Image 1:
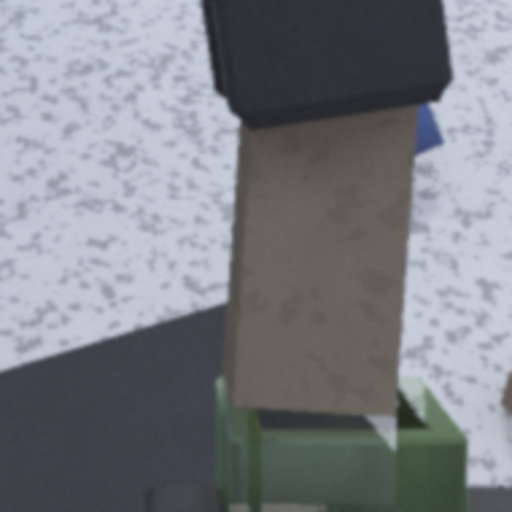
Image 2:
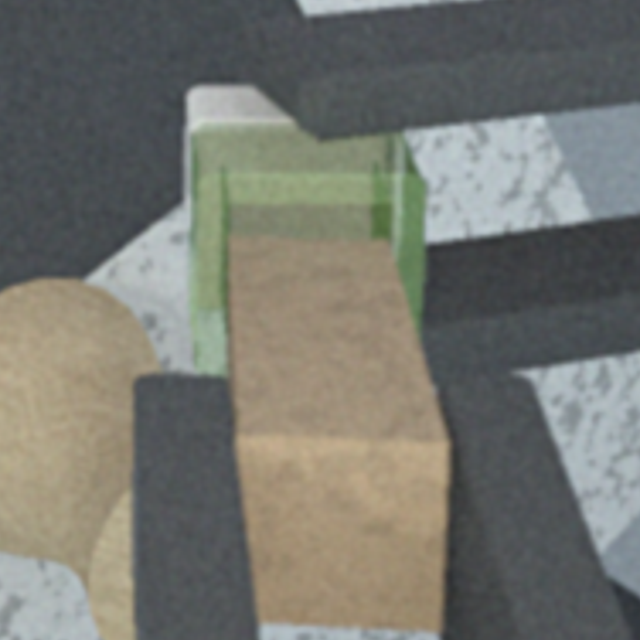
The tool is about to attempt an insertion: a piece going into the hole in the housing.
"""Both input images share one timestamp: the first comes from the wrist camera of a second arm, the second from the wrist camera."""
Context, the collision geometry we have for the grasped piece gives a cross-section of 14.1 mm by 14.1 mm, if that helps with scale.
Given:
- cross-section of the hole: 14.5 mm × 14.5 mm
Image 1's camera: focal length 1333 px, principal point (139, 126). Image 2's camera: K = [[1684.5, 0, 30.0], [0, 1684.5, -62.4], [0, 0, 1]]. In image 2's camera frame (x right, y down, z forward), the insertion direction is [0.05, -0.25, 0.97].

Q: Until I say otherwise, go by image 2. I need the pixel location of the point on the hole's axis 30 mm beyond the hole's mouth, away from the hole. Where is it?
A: (354, 465)
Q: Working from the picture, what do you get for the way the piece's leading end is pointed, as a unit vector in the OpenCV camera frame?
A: [0.10, -0.19, 0.98]
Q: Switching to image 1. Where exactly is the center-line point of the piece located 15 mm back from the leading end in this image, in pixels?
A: (315, 230)
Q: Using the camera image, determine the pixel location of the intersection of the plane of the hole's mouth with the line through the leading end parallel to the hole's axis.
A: (303, 403)
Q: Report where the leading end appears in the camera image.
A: (303, 392)
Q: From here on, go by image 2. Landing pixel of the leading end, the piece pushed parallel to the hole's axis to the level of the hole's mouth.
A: (305, 307)
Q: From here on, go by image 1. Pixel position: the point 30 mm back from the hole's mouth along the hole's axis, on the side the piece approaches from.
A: (337, 76)
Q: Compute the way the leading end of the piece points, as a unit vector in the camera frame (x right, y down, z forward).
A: [-0.07, 1.00, 0.03]
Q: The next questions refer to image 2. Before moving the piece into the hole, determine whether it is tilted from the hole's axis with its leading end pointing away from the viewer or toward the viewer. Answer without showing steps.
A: away
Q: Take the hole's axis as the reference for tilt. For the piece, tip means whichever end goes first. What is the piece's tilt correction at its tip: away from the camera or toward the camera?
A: The tip needs 4.4° toward the camera.
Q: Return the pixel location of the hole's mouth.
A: (309, 280)
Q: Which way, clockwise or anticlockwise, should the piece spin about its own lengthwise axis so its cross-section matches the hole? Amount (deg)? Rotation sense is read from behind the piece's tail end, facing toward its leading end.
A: 0.0 deg
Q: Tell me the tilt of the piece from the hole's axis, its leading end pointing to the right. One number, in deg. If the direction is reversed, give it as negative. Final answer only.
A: 1.9
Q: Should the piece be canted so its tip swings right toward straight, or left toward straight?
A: Left
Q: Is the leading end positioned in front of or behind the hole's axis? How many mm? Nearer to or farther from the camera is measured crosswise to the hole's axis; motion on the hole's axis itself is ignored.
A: behind, 3 mm
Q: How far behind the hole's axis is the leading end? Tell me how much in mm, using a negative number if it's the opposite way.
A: 3
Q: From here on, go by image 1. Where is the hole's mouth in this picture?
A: (333, 404)
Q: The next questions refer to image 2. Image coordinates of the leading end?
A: (306, 312)
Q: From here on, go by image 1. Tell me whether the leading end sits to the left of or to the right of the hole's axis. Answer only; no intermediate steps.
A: left
